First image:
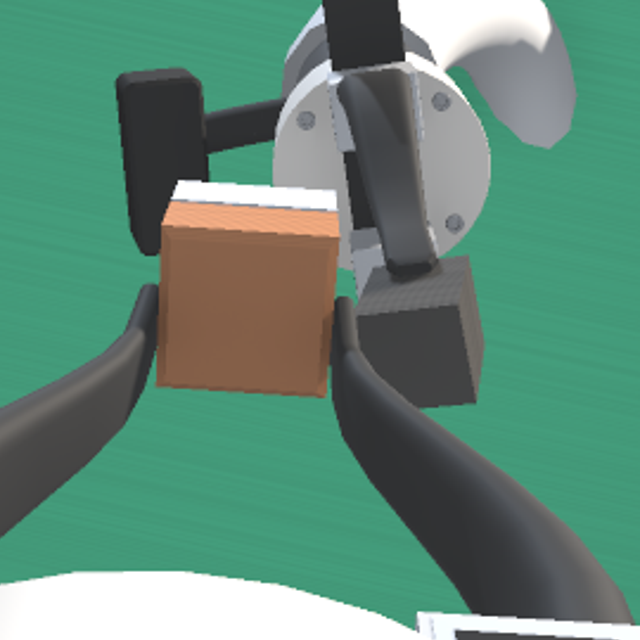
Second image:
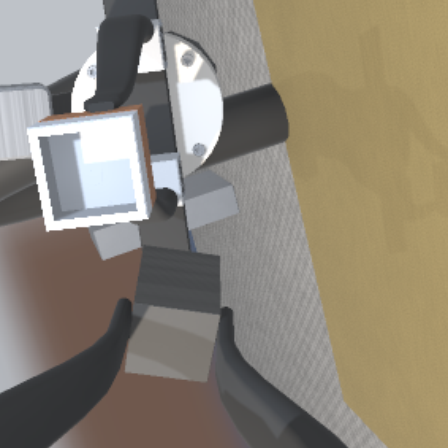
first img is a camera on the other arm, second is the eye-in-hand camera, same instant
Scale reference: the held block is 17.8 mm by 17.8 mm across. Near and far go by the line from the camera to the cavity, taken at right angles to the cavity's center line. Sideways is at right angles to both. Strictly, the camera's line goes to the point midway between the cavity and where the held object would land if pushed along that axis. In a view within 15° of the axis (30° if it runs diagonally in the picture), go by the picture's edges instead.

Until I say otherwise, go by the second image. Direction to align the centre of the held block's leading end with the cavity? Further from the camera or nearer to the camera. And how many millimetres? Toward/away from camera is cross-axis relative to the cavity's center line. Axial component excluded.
15.5 mm nearer
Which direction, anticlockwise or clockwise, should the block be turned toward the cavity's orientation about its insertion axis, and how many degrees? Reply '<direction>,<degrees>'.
anticlockwise,16
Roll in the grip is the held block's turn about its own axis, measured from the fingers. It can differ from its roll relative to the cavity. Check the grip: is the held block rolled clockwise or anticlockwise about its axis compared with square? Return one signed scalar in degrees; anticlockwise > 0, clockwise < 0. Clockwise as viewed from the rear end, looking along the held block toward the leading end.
-4
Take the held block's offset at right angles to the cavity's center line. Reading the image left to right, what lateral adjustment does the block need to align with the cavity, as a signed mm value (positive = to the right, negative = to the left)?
-28.3 mm
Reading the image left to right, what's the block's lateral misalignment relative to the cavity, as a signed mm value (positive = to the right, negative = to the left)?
+28.3 mm
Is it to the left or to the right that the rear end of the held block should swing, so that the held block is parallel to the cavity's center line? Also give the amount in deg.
5 deg left
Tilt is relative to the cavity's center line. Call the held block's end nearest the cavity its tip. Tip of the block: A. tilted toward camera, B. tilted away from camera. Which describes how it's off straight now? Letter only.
A
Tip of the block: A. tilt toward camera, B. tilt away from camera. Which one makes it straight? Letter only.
B
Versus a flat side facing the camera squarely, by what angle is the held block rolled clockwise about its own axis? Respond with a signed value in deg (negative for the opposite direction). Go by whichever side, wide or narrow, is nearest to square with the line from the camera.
4
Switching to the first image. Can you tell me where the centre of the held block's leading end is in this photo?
(413, 360)
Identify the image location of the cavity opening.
(252, 258)
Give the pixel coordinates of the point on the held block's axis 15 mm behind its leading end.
(423, 324)
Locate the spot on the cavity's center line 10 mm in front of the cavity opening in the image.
(255, 238)
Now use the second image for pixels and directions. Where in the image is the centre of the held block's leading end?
(176, 282)
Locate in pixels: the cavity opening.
(88, 174)
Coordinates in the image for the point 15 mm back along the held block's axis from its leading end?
(173, 319)
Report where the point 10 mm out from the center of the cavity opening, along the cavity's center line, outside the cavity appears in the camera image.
(80, 184)
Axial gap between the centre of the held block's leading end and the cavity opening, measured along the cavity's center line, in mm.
2.3 mm
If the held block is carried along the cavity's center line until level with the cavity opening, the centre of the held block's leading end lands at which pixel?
(177, 279)
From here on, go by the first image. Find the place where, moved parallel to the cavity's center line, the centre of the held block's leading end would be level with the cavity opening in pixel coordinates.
(415, 366)
